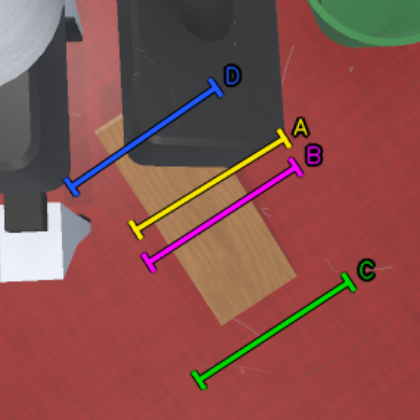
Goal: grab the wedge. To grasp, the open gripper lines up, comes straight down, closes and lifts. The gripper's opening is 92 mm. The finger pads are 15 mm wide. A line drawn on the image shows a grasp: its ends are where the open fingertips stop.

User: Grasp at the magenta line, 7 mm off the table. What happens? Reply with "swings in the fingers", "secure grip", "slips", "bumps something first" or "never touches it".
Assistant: secure grip
